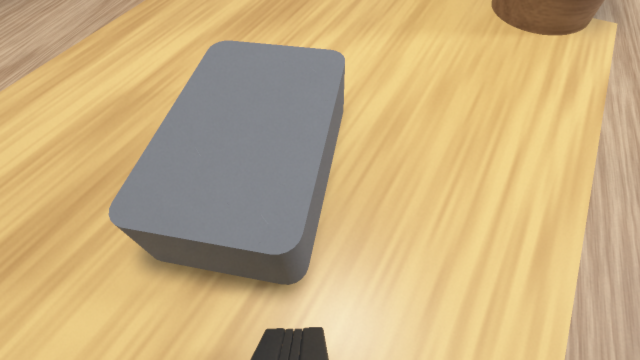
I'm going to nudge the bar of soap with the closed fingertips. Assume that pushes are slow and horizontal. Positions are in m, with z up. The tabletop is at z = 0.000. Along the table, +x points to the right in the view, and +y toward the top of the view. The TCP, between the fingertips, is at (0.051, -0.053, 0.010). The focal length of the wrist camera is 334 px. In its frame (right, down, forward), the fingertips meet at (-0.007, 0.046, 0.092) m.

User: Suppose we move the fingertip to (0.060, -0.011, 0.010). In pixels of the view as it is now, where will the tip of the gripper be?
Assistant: (323, 211)

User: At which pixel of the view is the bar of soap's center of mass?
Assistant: (252, 146)

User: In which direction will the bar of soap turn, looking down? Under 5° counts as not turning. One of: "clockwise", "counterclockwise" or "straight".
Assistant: counterclockwise
